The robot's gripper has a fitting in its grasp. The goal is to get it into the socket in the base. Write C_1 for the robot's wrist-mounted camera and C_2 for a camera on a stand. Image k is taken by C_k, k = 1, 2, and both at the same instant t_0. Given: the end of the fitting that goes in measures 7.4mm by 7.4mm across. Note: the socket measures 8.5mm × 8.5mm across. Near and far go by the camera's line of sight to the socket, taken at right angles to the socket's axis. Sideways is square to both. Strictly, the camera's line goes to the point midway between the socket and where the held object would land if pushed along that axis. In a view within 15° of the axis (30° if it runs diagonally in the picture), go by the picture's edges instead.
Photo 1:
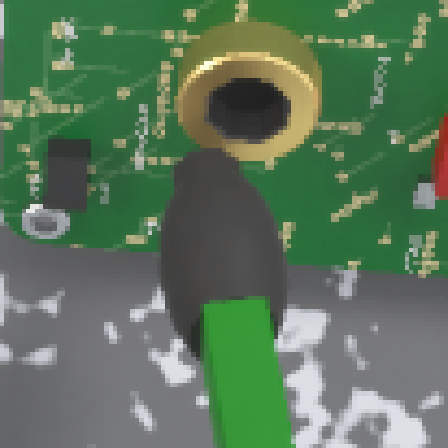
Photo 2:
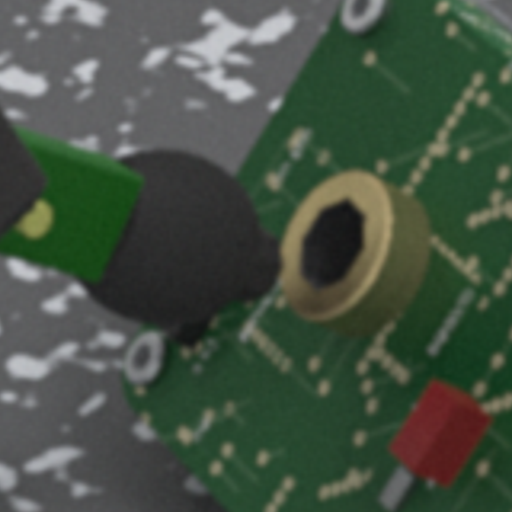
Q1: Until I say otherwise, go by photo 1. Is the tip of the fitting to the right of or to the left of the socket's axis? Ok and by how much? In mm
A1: Left, 4.4 mm
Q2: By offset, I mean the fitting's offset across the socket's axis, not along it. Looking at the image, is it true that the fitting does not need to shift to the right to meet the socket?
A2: No
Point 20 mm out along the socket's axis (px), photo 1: (245, 240)
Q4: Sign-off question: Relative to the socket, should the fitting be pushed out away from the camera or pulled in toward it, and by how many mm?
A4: In toward the camera, 5.8 mm
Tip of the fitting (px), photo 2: (256, 265)
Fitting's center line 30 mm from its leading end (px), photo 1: (244, 393)
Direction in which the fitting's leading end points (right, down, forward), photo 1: [-0.16, -0.69, 0.71]
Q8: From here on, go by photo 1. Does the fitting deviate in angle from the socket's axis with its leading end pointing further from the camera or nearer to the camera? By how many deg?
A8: Nearer, 4°
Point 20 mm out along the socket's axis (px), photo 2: (187, 176)
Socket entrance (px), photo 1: (248, 110)
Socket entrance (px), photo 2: (332, 244)
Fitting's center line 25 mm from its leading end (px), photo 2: (85, 214)
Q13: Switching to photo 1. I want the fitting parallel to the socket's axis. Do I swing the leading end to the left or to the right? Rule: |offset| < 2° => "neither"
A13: Right
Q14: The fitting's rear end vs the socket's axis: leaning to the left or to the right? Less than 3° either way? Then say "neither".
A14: Right
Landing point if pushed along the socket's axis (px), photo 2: (281, 277)
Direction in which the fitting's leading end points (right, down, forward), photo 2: [0.66, 0.11, 0.75]
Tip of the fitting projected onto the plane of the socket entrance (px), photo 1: (207, 149)
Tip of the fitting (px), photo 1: (205, 170)
